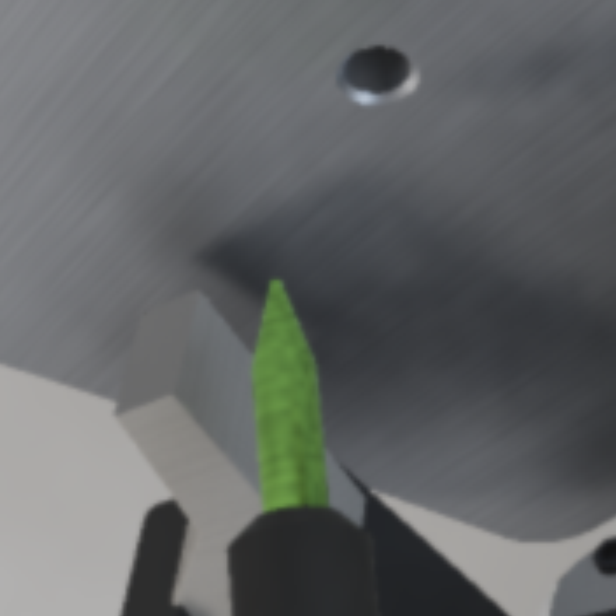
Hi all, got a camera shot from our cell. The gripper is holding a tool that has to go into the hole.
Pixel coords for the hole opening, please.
[377, 75]
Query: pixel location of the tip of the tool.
[275, 281]
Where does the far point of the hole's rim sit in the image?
[378, 98]
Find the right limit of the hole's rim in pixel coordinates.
[412, 73]
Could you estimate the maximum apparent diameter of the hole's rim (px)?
69 px
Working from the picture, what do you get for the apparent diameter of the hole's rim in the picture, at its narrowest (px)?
47 px
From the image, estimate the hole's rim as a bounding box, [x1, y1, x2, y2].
[343, 51, 412, 99]
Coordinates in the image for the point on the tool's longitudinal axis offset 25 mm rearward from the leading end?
[302, 582]
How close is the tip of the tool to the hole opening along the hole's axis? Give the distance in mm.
15.1 mm
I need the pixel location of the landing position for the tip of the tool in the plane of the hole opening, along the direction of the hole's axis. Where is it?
[268, 144]
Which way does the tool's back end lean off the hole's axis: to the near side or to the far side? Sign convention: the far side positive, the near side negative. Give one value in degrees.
+11
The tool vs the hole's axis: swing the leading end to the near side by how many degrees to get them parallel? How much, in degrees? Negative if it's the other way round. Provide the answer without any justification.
-11
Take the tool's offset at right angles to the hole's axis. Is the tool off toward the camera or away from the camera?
away from the camera
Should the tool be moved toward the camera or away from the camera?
toward the camera
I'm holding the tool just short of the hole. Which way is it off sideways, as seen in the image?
Left.
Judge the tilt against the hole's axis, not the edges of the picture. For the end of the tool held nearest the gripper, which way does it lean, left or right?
right
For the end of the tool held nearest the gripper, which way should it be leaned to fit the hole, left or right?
left
